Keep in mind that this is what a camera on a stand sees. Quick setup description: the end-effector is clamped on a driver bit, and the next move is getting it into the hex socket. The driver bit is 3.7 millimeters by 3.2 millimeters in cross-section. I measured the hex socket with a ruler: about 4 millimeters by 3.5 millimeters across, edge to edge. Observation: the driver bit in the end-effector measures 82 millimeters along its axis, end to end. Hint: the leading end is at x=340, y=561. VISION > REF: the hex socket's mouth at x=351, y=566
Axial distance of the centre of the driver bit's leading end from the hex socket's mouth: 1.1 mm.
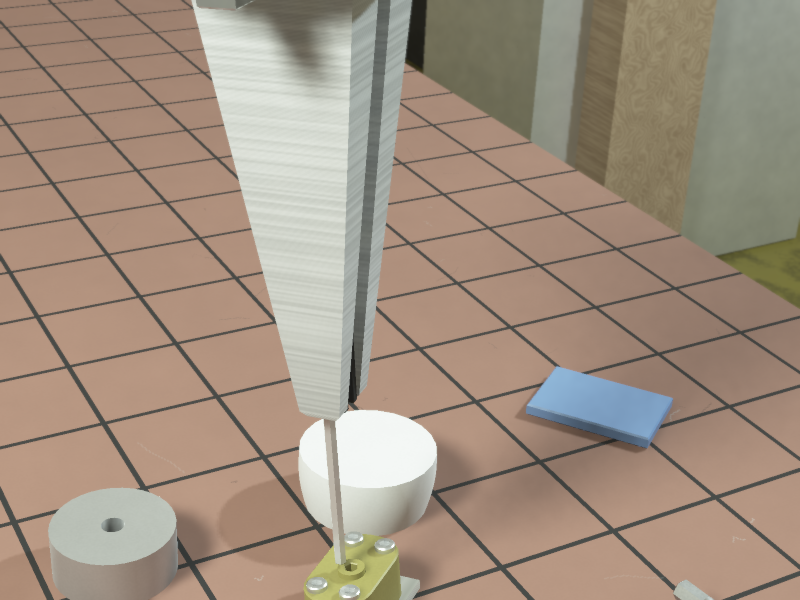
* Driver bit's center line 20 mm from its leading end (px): x=336, y=504
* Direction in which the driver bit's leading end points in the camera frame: [0.05, 0.90, 0.43]
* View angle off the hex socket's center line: 54 degrees
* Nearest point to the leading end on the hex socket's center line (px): x=350, y=563
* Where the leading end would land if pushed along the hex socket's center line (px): x=340, y=564
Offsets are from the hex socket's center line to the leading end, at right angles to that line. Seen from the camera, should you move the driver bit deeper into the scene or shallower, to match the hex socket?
Shallower
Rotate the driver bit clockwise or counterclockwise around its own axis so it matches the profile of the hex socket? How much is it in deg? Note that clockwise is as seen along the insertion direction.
Unclear from this view: probably between 14 degrees clockwise and 18 degrees counterclockwise. A closer look or another angle would help.
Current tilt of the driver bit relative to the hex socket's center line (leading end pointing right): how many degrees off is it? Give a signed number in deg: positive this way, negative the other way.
-1
